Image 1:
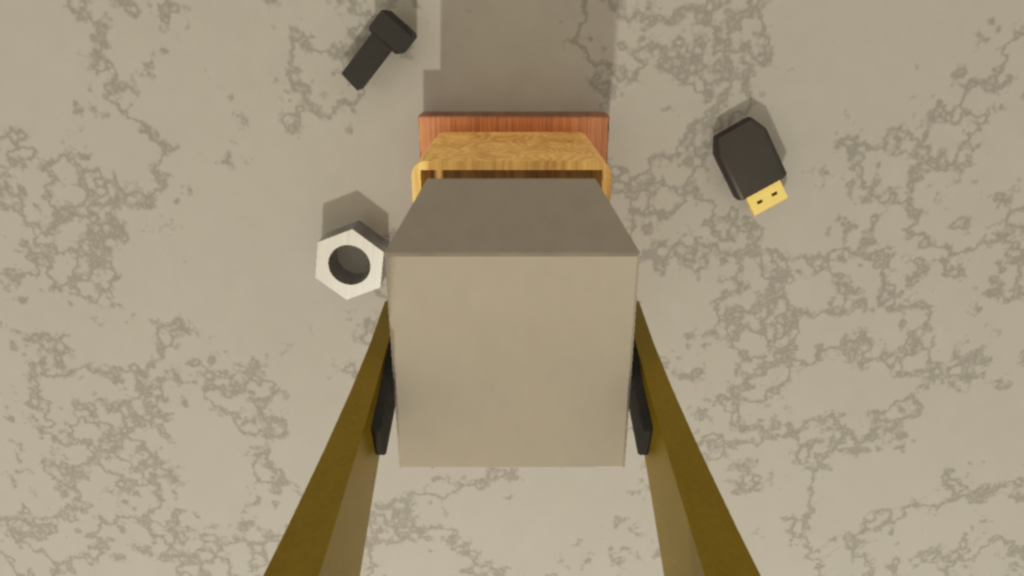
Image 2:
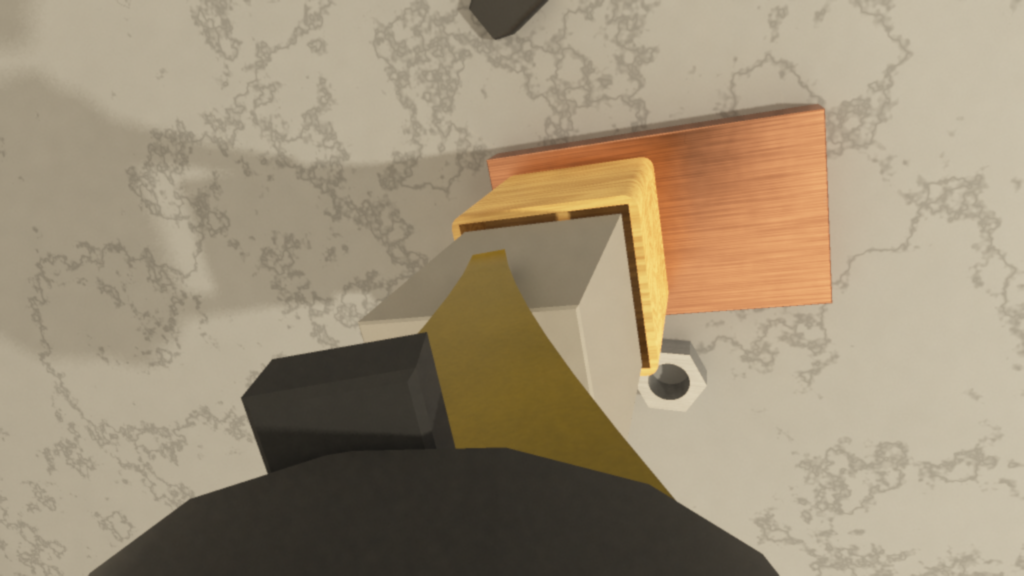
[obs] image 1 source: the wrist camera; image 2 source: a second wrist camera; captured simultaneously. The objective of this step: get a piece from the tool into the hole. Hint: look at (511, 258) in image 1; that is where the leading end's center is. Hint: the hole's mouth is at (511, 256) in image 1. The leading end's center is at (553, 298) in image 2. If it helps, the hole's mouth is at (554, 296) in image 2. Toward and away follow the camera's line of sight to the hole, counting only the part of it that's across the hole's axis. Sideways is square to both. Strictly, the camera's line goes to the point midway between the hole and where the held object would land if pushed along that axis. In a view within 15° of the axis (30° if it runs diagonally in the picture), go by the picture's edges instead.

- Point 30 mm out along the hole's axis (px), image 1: (511, 293)
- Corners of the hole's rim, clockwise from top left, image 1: (420, 170), (602, 170), (594, 336), (428, 336)
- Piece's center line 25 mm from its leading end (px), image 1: (511, 288)
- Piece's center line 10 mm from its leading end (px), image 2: (546, 310)
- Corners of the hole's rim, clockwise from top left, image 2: (458, 224), (628, 203), (650, 368), (491, 375)
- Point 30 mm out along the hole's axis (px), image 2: (531, 338)
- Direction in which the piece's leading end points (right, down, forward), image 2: [0.26, -0.35, 0.90]
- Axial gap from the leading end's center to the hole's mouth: 1.2 mm
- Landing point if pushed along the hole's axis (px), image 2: (554, 296)
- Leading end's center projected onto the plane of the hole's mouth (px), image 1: (511, 256)
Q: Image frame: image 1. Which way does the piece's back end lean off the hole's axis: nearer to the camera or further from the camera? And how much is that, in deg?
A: 0 deg
